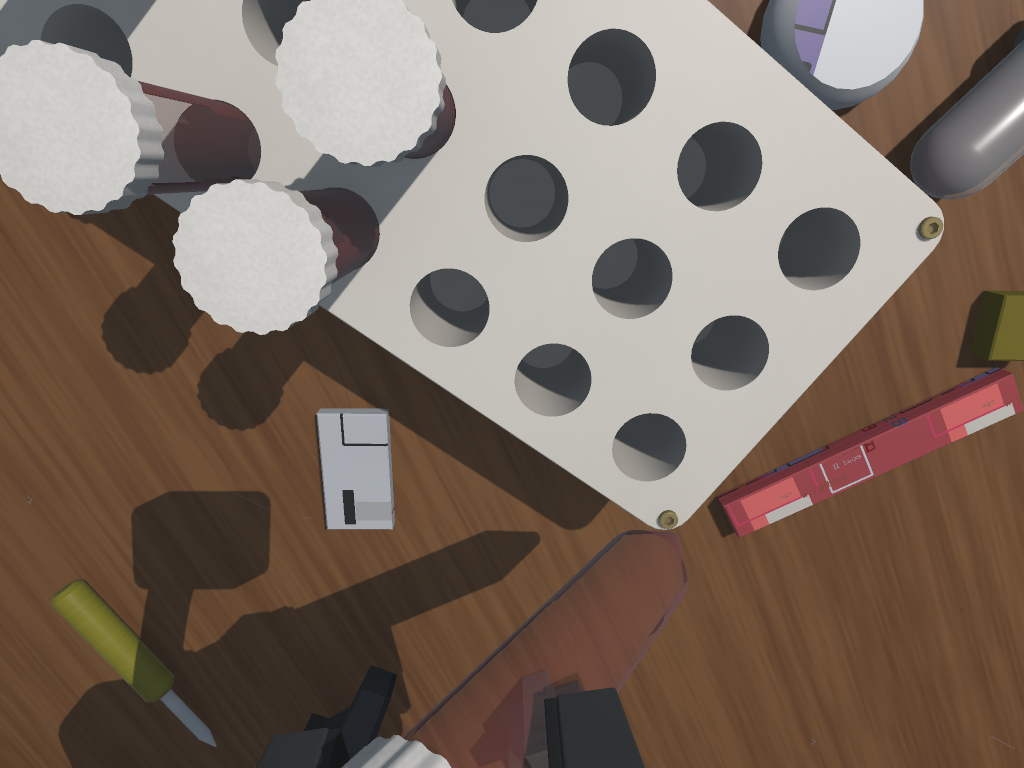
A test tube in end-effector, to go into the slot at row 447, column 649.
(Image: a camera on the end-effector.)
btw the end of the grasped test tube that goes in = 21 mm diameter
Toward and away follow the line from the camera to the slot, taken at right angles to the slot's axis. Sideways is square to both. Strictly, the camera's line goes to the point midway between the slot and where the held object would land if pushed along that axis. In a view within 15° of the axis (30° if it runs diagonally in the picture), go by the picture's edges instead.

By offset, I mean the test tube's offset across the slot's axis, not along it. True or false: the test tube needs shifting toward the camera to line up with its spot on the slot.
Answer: True
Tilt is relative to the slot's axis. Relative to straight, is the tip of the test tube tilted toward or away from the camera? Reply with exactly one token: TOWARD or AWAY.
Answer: AWAY
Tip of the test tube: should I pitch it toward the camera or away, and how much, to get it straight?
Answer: Toward, 20.7°
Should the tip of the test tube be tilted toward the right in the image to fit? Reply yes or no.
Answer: no
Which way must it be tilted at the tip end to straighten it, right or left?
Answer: left
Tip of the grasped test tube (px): x=670, y=541
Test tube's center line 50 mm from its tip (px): x=588, y=636
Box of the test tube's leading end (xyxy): [660, 532, 680, 550]
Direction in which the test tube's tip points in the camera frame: [0.53, -0.18, 0.83]
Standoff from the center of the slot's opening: 22 mm
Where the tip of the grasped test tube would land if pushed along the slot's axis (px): x=652, y=500
